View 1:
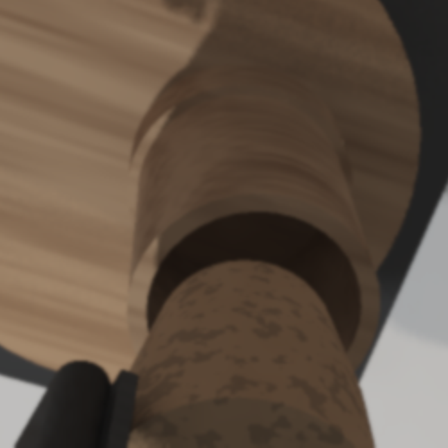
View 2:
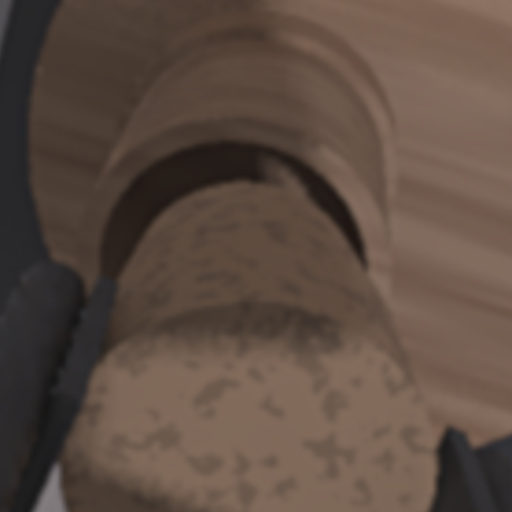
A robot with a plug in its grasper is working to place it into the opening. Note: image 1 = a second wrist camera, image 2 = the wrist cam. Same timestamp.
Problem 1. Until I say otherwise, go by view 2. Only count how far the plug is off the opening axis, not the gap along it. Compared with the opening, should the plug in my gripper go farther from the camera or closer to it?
It should go farther from the camera.
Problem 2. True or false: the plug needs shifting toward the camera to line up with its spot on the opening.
False
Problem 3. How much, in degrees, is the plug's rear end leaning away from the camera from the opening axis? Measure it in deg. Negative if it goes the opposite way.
2
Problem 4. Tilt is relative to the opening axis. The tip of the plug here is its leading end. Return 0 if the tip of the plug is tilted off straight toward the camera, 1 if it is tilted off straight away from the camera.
0
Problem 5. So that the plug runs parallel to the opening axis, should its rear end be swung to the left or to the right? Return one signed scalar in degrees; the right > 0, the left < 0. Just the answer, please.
-5
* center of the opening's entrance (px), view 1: [254, 310]
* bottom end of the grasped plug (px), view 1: [244, 344]
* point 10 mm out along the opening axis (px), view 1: [258, 347]
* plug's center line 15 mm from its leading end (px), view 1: [242, 403]
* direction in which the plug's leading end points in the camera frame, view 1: [0.00, -0.19, 0.98]
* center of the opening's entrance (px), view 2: [232, 270]
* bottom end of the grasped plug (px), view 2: [243, 288]
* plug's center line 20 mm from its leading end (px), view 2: [245, 367]
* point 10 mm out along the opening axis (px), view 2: [226, 301]
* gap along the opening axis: 8 mm
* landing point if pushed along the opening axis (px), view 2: [248, 263]
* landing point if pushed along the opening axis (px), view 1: [241, 315]
